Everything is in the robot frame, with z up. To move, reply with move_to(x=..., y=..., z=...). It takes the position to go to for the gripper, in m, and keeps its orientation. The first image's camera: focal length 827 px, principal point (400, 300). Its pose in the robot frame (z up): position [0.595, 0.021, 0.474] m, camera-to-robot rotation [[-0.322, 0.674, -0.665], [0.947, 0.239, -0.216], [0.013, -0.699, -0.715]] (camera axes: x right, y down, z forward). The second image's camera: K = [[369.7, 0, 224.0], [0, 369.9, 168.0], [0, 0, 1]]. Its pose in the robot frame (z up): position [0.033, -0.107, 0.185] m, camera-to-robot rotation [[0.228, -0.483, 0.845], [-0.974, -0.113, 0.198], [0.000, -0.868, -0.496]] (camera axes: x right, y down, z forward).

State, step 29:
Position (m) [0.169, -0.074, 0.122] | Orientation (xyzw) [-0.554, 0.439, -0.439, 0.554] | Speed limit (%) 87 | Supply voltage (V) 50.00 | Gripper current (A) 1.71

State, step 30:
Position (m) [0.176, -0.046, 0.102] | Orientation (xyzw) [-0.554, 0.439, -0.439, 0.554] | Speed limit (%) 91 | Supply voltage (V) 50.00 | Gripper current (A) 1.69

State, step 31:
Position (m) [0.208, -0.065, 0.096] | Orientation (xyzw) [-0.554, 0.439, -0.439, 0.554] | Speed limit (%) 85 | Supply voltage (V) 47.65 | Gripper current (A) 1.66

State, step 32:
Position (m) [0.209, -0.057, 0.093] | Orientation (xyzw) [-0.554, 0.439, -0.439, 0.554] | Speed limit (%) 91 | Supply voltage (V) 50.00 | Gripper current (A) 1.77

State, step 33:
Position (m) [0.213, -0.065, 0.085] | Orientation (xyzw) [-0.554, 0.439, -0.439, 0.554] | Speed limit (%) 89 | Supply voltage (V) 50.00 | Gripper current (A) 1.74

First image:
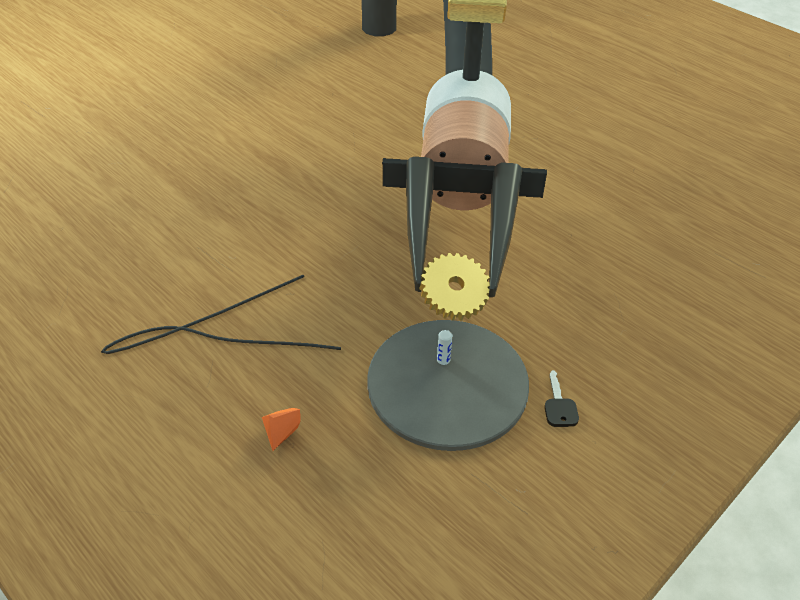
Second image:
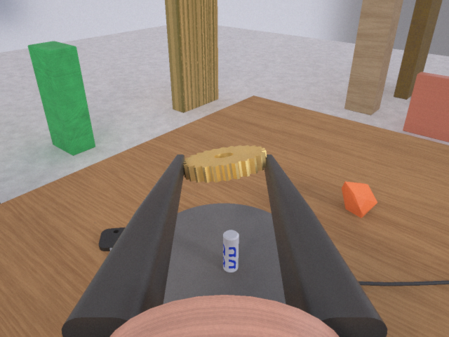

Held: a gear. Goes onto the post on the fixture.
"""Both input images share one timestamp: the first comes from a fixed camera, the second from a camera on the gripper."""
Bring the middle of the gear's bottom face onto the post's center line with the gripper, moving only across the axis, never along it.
move_to(x=0.213, y=-0.068, z=0.085)
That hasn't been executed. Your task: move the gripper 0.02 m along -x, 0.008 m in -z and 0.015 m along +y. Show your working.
Now at [0.213, -0.065, 0.085]
Move by [-0.020, 0.015, -0.008]
x: 0.213 - 0.020 = 0.193
y: -0.065 + 0.015 = -0.050
z: 0.085 - 0.008 = 0.077
So: move_to(x=0.193, y=-0.050, z=0.077)
